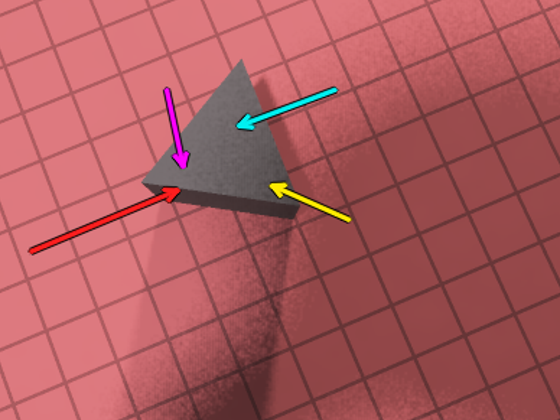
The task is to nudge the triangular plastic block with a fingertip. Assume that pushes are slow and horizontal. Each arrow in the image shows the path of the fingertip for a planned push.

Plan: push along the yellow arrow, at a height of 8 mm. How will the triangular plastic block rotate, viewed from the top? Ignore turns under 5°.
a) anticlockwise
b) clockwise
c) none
b
